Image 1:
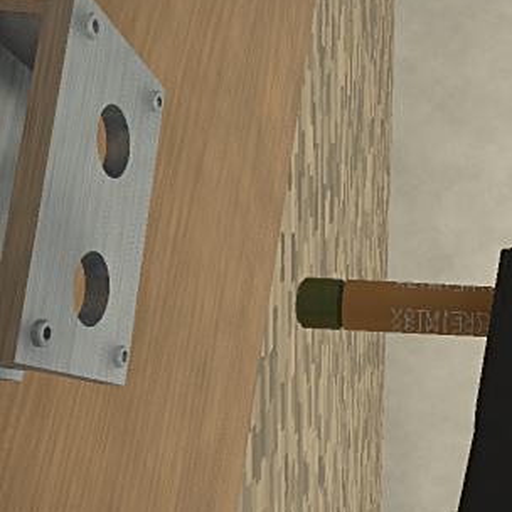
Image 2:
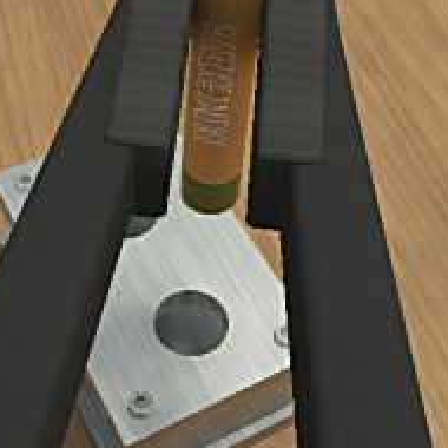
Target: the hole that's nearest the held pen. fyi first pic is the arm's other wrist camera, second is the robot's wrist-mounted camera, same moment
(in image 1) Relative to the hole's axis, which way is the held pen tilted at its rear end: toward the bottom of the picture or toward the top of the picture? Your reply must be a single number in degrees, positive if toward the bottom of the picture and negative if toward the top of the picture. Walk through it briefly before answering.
Leading end at x=300, y=302
30 mm back along its center line: x=455, y=310
If it were straight, that would be at x=455, y=310
The difference has a component of 0.2 px toward the top of the picture
At about 5.04 px/mm, that's 0.2 / 5.04 = 0.0 mm
Its rear end leans asin(0.0 / 30) = 0° that way
Answer: 0
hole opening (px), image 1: x=92, y=288
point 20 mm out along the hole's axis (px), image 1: x=201, y=294
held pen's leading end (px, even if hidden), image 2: x=208, y=194
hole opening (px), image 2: x=191, y=322
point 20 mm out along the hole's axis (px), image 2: x=197, y=259
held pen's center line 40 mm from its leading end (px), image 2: x=226, y=20
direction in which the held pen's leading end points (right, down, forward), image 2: [-0.08, 0.77, 0.64]
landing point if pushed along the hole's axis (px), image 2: x=195, y=322
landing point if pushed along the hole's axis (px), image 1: x=93, y=291

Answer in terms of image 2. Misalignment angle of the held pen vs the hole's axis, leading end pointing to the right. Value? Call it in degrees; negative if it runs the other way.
0
